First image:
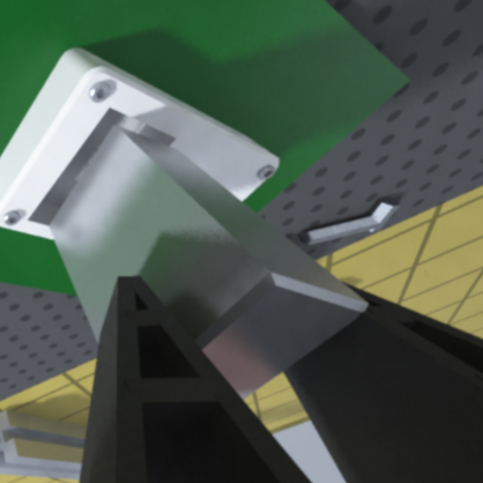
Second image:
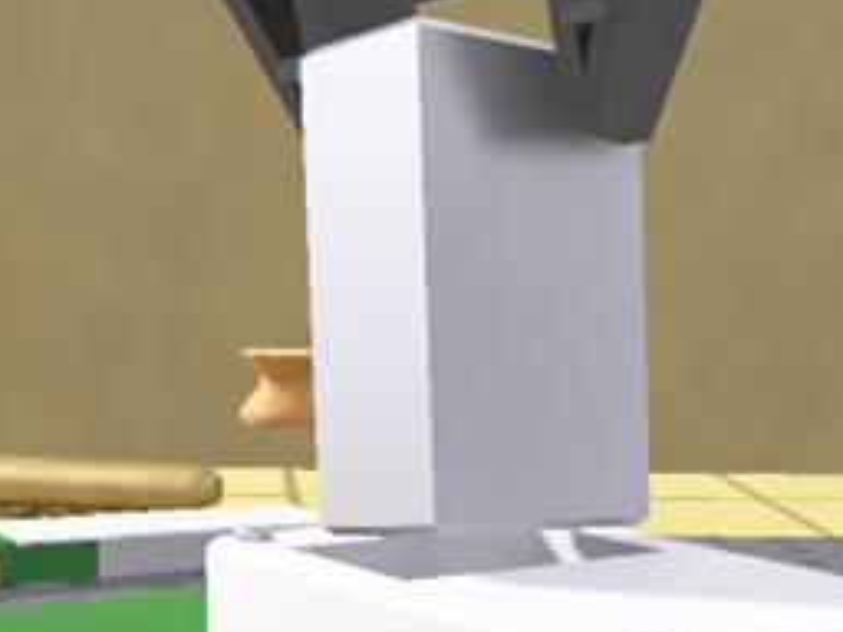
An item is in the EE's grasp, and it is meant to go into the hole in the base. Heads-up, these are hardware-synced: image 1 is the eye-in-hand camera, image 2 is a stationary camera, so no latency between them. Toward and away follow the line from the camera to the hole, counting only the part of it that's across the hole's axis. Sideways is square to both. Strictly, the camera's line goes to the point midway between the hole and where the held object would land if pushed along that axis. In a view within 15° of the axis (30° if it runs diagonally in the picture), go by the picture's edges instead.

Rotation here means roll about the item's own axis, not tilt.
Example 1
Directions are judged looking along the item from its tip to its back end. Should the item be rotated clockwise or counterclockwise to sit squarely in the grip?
clockwise
